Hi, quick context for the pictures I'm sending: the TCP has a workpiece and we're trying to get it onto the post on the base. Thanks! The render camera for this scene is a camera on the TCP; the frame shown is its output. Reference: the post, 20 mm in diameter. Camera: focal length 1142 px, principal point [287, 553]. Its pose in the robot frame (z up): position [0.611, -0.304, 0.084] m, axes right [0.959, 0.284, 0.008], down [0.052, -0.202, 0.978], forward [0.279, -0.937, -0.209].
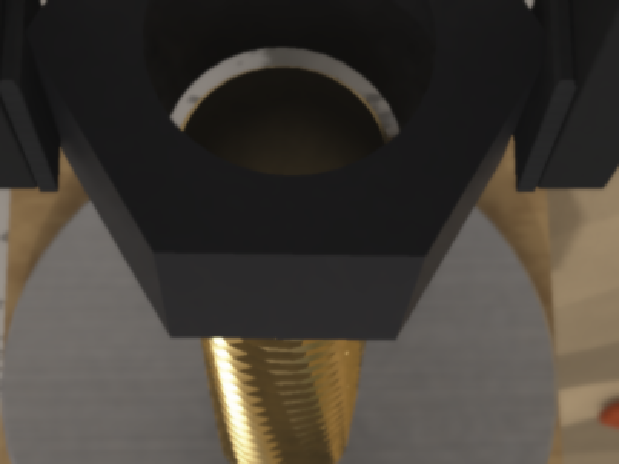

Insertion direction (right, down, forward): [0.00, 0.21, 0.98]
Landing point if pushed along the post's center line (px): [283, 172]
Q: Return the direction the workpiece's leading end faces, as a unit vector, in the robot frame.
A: [0.25, -0.97, -0.05]
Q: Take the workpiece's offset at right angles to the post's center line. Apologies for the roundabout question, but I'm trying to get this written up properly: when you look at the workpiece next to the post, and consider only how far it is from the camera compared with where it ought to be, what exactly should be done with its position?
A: Move it farther from the camera
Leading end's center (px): [283, 159]
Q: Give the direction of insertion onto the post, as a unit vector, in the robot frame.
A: [0.28, -0.96, 0.00]
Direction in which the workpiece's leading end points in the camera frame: [-0.03, 0.16, 0.99]
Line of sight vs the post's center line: 31°
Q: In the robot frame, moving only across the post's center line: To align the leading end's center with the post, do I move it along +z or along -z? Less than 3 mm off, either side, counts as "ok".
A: ok
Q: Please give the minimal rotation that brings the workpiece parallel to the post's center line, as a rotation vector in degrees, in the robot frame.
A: [-3, -1, 2]
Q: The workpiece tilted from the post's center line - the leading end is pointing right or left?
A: Left
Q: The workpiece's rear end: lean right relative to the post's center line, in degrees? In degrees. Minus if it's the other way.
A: 2
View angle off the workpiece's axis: 28°
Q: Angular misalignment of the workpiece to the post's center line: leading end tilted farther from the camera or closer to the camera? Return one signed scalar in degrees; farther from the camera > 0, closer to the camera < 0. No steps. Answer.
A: 3
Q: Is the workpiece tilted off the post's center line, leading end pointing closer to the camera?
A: No
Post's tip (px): [281, 159]
